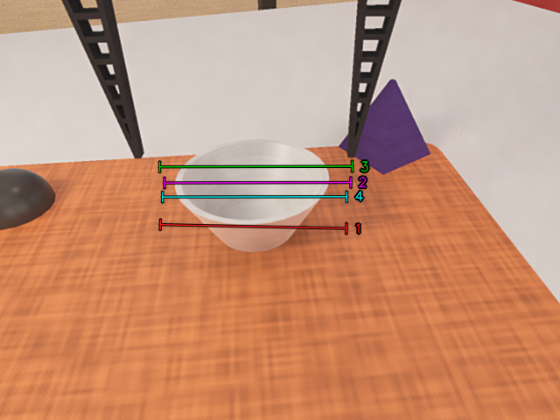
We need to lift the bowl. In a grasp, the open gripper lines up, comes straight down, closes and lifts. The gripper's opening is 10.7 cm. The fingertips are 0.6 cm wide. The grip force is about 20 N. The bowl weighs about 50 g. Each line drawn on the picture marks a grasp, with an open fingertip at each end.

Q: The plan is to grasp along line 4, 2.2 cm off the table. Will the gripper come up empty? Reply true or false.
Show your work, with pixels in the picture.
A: Open fingertips: (162, 197) and (346, 196)
Way in: clear.
The fingers overlap it by 1.4 cm from their tips.
Width at the pads: 8.5 cm
Once gripped, the pads press on it head-on.
Weight: about 50 g
Center of mass: (254, 203), 0.1 cm horizontally from the middle of where it's gripped
The pads can hold that.
Answer: false
